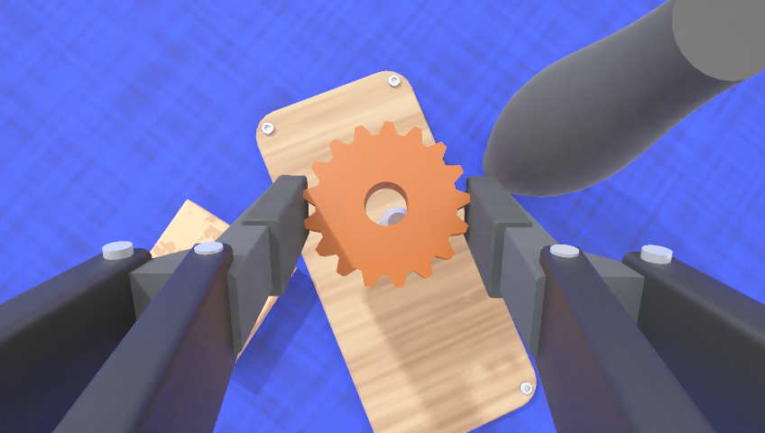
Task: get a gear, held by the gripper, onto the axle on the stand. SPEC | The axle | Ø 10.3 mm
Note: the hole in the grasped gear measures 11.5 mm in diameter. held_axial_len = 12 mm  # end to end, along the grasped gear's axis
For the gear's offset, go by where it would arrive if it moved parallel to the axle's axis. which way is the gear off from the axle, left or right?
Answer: left

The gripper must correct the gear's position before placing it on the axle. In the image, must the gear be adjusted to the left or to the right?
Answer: To the right

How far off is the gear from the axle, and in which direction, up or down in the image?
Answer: 3 mm up

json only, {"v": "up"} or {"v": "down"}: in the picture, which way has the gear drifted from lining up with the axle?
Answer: {"v": "up"}

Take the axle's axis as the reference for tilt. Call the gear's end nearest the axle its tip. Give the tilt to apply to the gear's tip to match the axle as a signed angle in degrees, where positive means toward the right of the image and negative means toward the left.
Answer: -5°

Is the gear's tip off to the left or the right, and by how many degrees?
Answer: The right, 5°
